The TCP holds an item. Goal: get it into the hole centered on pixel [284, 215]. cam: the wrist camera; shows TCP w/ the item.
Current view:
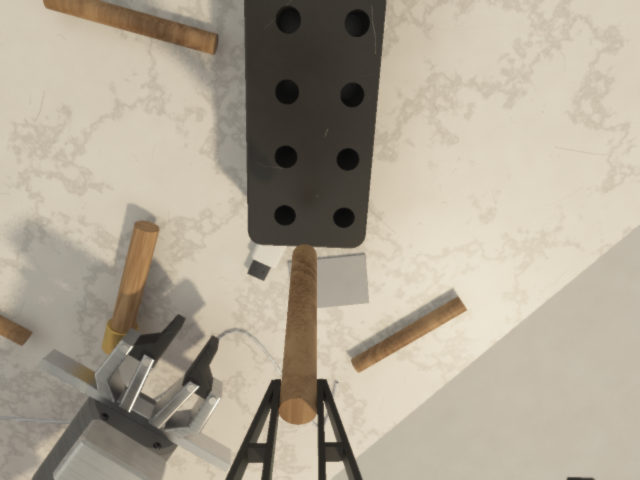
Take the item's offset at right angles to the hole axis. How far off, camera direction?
3 mm too far from the camera.

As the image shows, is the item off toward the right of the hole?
Yes

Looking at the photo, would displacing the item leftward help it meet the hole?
Yes

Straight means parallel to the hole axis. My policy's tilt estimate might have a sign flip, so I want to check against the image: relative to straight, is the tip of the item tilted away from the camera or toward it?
The tip is tilted toward the camera.
